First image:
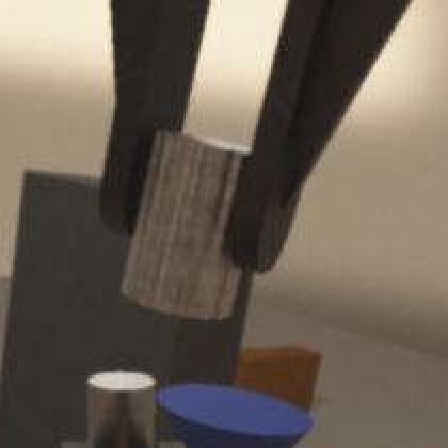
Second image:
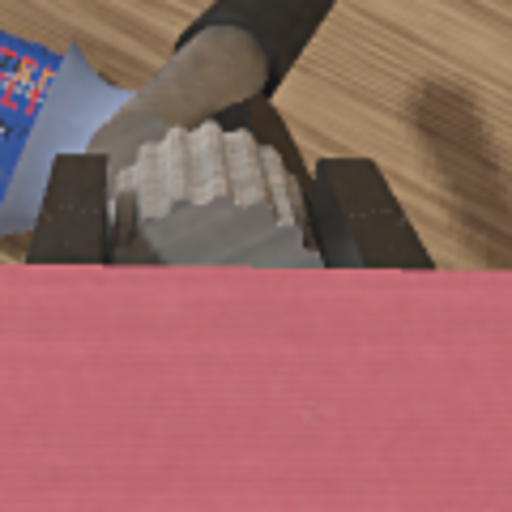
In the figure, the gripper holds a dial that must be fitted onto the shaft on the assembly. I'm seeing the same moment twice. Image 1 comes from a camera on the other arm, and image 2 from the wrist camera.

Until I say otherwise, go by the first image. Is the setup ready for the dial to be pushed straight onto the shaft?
No. Tilt the dial's tail end 11° left and 4° farther from the camera, pivoting on its leading end. Move the dial 6.9 mm left and 3.2 mm farther from the camera. Then guide it straight on.
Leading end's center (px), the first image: (175, 301)
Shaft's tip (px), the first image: (121, 380)
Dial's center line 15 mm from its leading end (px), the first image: (202, 186)
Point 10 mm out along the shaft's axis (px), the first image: (122, 308)
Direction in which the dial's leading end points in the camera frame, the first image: [-0.19, 0.94, 0.29]
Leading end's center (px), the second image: (205, 218)
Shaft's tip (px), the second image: (137, 168)
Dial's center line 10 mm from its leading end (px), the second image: (210, 258)
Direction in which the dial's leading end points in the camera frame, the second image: [-0.03, -0.13, 0.99]
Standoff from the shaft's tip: 11.6 mm
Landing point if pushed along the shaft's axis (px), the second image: (231, 179)
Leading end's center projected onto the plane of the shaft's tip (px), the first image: (173, 388)
